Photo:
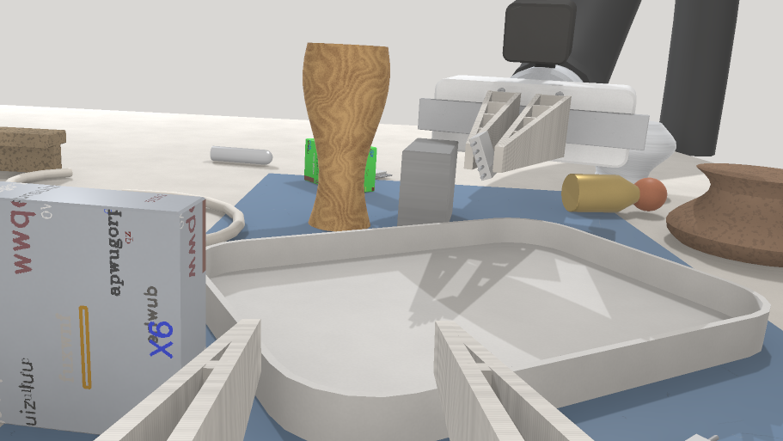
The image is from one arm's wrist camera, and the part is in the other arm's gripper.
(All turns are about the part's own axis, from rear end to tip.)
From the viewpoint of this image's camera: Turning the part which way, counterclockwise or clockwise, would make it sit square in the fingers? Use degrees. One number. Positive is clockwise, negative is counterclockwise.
22
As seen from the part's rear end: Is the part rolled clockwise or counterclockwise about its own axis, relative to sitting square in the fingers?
clockwise
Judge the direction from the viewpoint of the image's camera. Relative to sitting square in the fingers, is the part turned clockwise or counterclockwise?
counterclockwise
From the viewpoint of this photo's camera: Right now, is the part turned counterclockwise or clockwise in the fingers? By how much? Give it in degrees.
counterclockwise, 22 degrees
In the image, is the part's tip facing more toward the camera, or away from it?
toward
